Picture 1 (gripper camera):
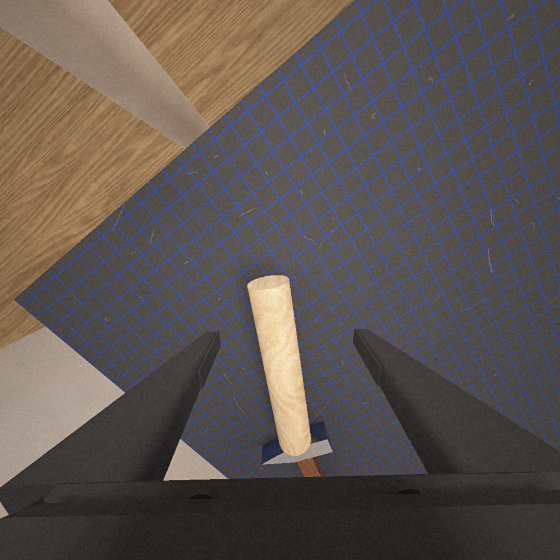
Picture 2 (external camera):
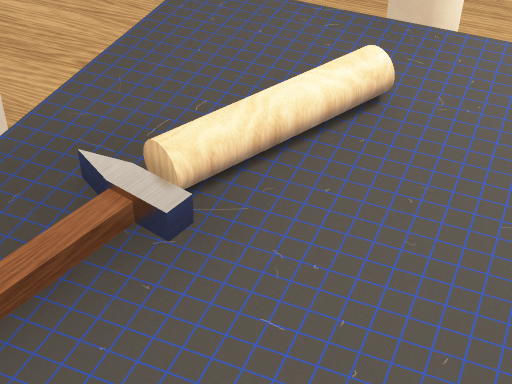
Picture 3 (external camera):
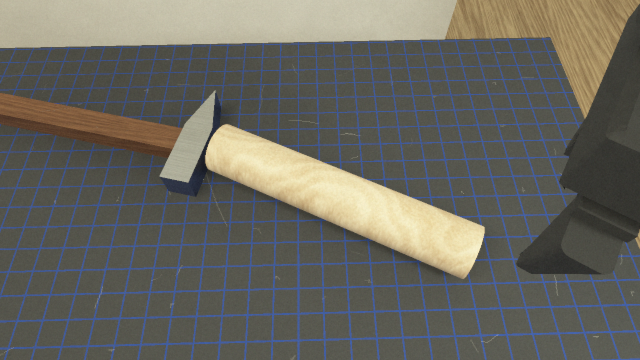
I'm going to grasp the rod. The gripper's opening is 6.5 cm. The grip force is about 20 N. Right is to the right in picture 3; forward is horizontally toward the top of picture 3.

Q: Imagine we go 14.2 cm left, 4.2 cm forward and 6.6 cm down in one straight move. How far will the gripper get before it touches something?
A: All the way
